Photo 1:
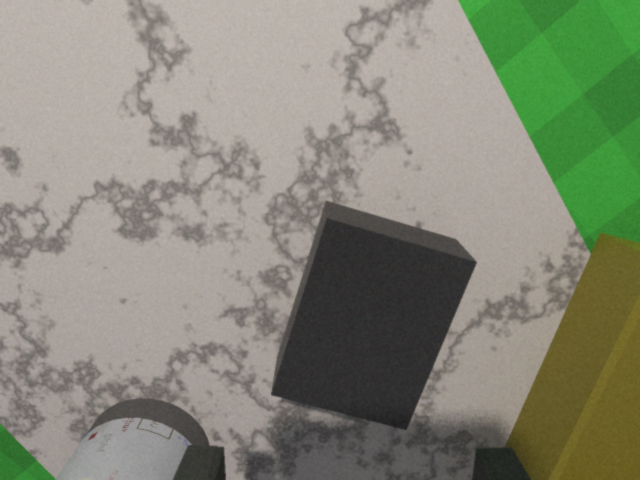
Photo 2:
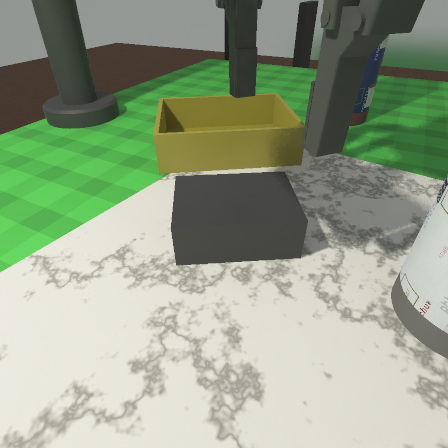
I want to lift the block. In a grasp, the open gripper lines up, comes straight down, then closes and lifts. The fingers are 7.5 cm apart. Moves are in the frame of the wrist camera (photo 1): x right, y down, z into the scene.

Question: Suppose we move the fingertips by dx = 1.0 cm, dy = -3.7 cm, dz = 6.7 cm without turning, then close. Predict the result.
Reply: It's held firmly, and lifts cleanly.

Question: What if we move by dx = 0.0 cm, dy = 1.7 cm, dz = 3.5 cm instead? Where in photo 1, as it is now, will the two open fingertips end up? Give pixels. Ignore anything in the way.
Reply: (243, 465) and (444, 467)

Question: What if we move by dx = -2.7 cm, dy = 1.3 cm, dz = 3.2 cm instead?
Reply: (169, 460) and (373, 461)
